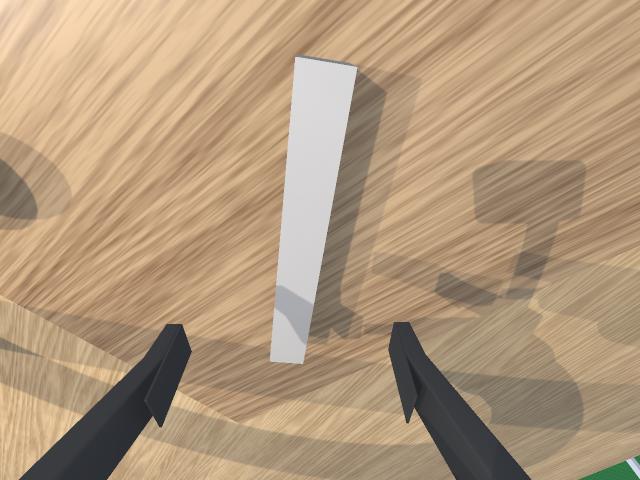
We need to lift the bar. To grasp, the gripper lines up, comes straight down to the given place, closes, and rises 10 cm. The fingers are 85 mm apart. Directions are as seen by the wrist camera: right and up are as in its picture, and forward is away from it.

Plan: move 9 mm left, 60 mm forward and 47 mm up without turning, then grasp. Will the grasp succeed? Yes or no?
Yes
